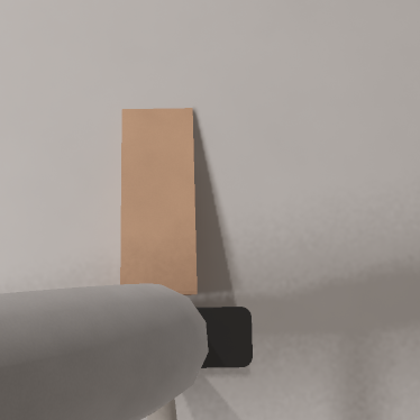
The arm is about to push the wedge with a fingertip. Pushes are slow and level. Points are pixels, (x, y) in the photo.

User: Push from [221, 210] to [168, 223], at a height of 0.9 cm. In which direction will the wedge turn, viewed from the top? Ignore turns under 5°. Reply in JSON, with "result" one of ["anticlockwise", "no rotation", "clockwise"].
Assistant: {"result": "no rotation"}
